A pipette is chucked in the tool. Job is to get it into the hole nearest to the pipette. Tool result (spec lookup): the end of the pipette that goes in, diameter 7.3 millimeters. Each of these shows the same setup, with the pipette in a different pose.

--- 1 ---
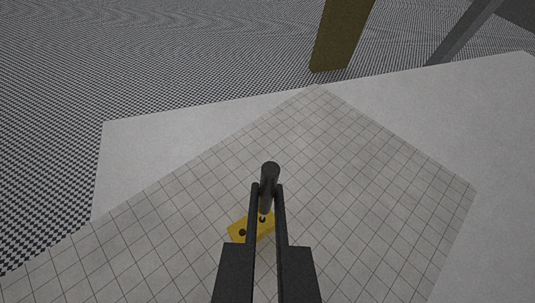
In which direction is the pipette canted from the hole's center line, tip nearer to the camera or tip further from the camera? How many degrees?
0°
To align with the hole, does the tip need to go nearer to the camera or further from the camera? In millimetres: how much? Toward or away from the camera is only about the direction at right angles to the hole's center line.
0.0 mm
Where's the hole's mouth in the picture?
(262,219)
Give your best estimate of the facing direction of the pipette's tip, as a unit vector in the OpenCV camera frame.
[-0.07, 0.56, 0.83]

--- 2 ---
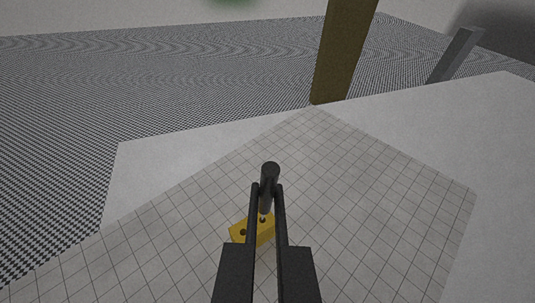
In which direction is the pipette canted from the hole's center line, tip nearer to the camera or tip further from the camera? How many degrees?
further, 9°
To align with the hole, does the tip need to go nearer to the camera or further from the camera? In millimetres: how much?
further, 3.3 mm
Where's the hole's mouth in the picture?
(262,219)
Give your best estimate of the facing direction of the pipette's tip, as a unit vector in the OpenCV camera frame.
[-0.07, 0.56, 0.83]

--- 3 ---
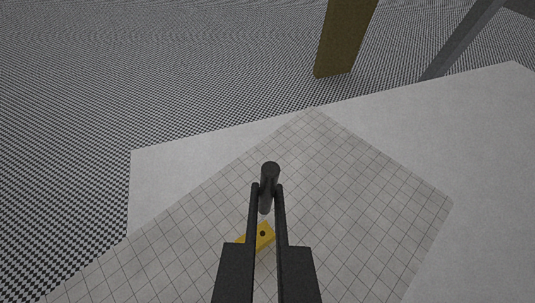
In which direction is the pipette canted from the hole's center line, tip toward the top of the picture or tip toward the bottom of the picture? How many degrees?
up, 1°
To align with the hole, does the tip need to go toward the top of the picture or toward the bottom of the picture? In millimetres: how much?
down, 0.3 mm
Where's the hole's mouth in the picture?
(262,233)
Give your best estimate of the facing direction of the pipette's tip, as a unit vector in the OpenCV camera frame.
[-0.07, 0.56, 0.83]

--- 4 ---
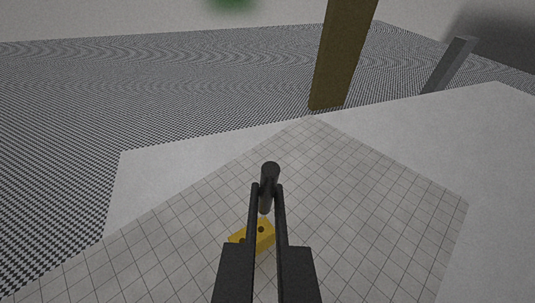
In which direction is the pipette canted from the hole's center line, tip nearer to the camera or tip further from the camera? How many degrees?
further, 11°
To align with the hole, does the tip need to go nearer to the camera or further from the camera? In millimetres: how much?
nearer, 0.4 mm
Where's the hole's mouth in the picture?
(260,229)
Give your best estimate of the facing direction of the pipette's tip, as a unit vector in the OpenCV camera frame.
[-0.07, 0.56, 0.83]
